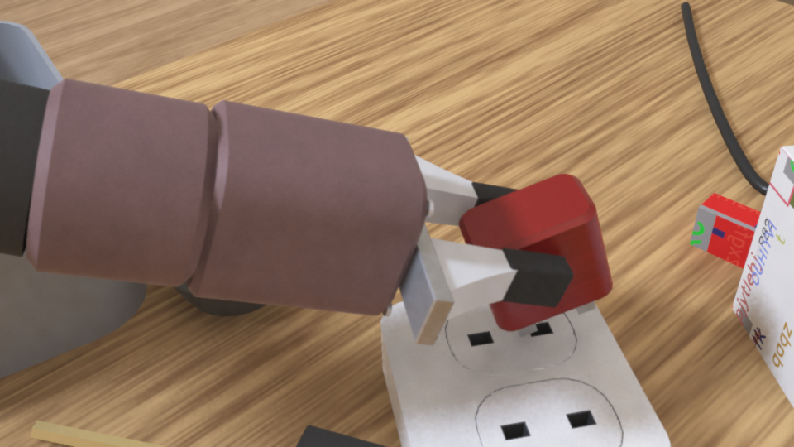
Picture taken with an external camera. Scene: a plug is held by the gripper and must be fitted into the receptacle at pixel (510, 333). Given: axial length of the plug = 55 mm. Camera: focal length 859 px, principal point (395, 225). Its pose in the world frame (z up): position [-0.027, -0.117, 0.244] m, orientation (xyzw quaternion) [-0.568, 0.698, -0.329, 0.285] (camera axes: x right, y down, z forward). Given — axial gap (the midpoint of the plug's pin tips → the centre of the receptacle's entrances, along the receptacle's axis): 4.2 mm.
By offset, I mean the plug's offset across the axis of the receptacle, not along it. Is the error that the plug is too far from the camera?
Yes
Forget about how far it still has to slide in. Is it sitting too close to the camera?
No
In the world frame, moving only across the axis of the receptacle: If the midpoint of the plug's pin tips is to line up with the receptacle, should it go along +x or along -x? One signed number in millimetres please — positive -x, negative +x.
-0.7
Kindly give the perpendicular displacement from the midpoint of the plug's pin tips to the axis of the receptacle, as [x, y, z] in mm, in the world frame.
[0.7, 16.7, 0.0]
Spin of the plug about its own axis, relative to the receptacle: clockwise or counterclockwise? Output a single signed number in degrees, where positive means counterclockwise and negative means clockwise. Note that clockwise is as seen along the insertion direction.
0
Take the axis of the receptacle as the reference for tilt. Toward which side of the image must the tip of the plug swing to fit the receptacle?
Left
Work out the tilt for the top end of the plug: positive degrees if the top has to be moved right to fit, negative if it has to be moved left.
+15°
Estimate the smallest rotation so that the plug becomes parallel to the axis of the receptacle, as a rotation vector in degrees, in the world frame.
[17, 1, 0]
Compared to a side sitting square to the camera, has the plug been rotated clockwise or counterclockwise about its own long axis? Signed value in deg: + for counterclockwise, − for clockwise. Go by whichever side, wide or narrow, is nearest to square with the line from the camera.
7
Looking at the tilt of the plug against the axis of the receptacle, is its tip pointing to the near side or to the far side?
far side
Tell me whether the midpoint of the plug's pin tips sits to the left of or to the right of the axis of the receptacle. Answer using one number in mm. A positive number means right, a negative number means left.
15.7
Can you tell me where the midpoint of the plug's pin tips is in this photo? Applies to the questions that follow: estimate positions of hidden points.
(556, 319)
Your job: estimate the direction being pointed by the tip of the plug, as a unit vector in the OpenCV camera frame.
[0.31, 0.69, 0.65]
